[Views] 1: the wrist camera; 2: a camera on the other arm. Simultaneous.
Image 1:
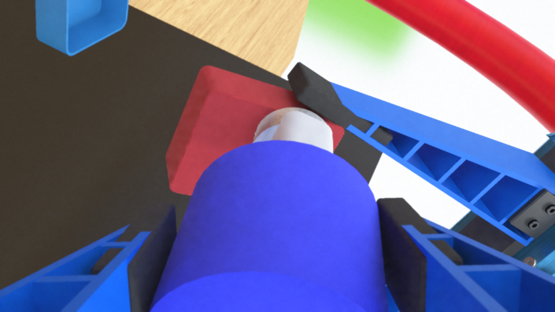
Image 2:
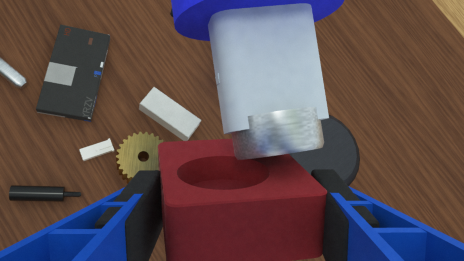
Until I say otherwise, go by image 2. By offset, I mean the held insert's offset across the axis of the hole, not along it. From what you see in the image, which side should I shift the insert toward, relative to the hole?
The left
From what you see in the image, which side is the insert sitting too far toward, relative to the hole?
The right
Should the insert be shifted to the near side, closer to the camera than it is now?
Yes
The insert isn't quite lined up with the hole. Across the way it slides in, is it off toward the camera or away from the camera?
away
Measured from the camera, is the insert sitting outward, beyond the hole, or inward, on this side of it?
Outward
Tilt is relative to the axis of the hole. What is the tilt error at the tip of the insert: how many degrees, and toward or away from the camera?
17.5° toward the camera
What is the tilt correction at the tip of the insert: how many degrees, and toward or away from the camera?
17.5° away from the camera
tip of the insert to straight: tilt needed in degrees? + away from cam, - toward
+17.5°
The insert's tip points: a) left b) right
b
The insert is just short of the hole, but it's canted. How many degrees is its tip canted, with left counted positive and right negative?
-10.0°
